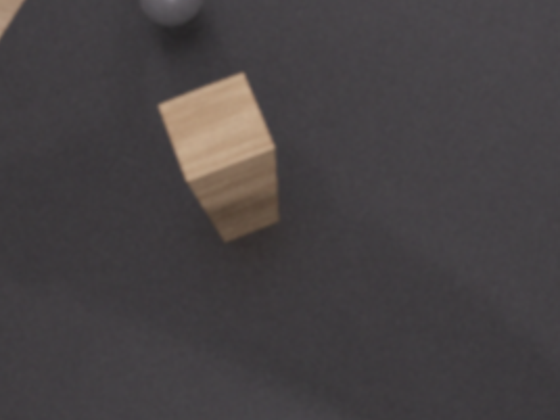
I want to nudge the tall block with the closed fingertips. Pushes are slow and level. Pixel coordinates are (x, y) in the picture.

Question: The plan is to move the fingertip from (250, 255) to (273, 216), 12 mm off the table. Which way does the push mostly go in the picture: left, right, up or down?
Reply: up

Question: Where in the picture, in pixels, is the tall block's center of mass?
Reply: (231, 175)

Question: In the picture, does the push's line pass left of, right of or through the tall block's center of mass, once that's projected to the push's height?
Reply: Right of it

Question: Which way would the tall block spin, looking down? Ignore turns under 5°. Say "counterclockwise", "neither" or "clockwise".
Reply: counterclockwise
